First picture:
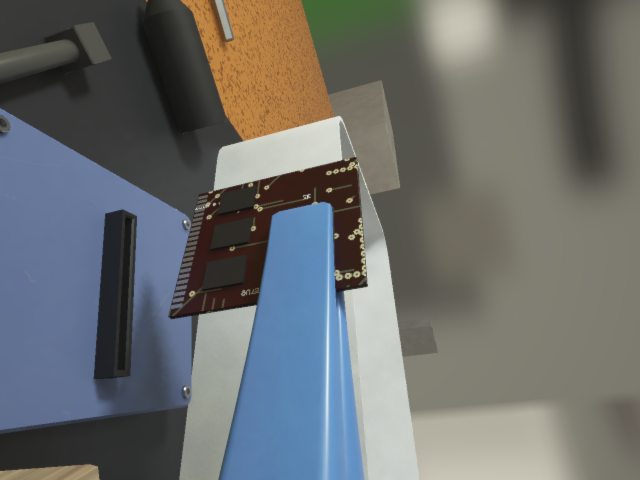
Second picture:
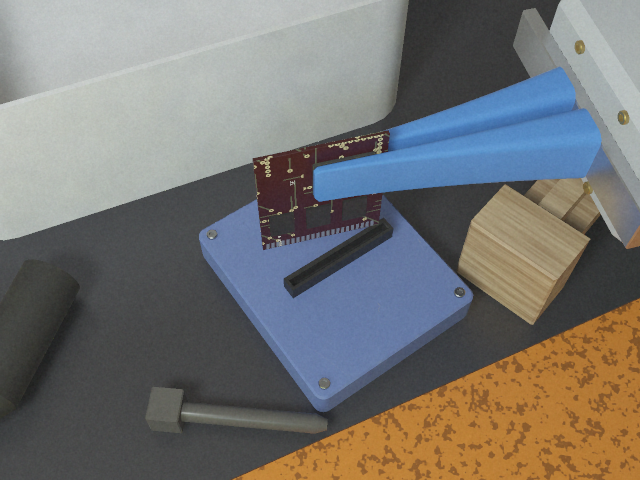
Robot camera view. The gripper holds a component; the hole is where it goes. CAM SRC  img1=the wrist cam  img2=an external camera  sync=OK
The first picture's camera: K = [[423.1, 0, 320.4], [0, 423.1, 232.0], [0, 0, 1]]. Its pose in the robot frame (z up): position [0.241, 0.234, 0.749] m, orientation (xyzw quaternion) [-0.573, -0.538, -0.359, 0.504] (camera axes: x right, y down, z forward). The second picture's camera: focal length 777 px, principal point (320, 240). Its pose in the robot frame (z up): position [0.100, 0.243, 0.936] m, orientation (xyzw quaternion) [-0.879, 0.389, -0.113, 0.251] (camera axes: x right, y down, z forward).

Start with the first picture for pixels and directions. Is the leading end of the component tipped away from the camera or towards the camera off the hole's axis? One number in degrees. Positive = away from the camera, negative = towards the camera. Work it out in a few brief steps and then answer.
If it were straight, the component would be seen about 59° from end-on
It's seen about 59° from end-on
Its rear end leans 59 - 59 = 0°
=> 0
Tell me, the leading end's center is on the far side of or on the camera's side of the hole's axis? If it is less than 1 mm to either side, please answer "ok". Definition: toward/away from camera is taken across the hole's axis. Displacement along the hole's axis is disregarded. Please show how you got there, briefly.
The first picture: leading end at (186, 250), hole at (126, 289)
The second picture: leading end at (321, 235), hole at (339, 252)
Let g be the gap along the axis, d the offset away from the first picture's camera, and s the offset downward in the first picture
s ≈ -8.3 mm
In the first picture it looks 18.4 mm out along the axis: 0.78 g + 0.63 d + 0.02 s = 18.4
In the second picture it looks -7.6 mm across the axis (right is positive): -0.85 d + 0.53 s = -7.6
Solving: g = 20.8 mm, d = 3.8 mm
=> Far side
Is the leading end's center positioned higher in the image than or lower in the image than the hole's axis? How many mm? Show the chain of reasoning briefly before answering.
Leading end at (186, 250), hole at (126, 289)
Gap along the axis ≈ 20.9 mm
Pushed straight in, it lands at (129, 261)
Its miss has a component of 26.2 px up in the image
Scale that way ≈ 3.13 px/mm
Offset = 26.2 / 3.13 = 8.4 mm
=> Higher, 8.4 mm
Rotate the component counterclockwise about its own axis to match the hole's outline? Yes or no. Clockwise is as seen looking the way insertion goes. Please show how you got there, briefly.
Across its leading end, its midline runs from (169, 316) to (199, 196)
Matched to the hole, that would run from (186, 324) to (186, 183)
So it's rolled about 20° clockwise
=> Yes
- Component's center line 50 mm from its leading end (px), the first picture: (340, 218)
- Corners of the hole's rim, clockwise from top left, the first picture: (126, 216), (133, 219), (126, 369), (118, 369)
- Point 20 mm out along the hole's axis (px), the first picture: (182, 278)
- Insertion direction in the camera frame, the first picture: [-0.95, 0.19, 0.23]
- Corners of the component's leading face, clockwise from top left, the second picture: (263, 246), (376, 221), (377, 224), (264, 250)
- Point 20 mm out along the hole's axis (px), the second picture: (340, 226)
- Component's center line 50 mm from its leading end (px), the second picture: (321, 156)
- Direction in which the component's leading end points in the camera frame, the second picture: [0.00, 0.53, 0.85]
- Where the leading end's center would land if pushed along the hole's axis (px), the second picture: (320, 262)
